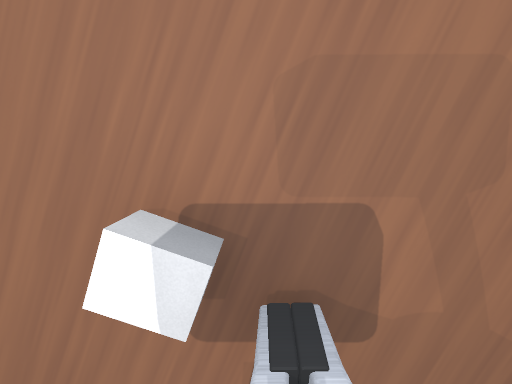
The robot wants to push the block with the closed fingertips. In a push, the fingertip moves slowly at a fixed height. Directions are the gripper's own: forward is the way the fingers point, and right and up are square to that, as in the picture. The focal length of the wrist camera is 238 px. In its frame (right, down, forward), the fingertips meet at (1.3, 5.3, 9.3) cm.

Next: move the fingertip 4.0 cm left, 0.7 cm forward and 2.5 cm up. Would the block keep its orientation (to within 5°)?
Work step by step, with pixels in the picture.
The push goes from (289, 326) to (182, 267).
In the picture, it goes mostly left.
The center of mass is at (161, 269). Projected to the push's height, it's at (168, 260).
The push's line passes through the center of mass.
Pushing left, through the center of mass, slides it with almost no turn.
Answer: Yes

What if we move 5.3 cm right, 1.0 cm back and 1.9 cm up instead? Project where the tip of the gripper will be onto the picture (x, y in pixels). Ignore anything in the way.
(461, 314)

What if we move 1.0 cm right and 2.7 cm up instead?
(321, 274)

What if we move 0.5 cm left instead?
(275, 326)
